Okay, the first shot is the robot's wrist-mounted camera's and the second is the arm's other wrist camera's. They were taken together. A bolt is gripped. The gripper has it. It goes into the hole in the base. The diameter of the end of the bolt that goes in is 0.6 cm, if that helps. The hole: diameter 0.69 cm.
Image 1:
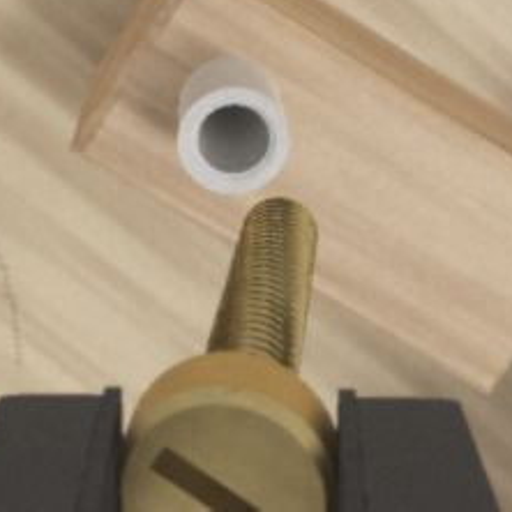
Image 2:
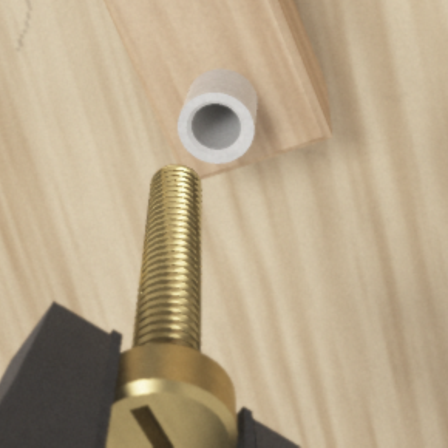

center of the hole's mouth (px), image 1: [233, 141]
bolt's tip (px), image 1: [280, 231]
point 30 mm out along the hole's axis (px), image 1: [247, 303]
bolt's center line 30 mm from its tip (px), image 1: [229, 466]
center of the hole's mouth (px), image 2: [215, 128]
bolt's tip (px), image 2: [176, 185]
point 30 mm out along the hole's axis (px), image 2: [186, 248]
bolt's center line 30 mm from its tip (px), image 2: [162, 410]
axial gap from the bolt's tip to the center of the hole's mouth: 19.6 mm
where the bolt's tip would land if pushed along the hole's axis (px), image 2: [196, 117]
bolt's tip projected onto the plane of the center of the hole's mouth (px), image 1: [265, 138]
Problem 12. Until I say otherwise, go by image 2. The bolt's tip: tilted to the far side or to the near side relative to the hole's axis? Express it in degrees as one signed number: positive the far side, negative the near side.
-5
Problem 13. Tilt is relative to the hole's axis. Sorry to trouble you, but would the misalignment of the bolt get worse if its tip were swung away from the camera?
No
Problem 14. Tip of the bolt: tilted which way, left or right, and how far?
8° to the left
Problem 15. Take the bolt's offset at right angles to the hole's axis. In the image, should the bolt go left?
No
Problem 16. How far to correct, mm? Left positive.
-2.9 mm
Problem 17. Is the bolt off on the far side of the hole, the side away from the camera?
No
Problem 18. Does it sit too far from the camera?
No.
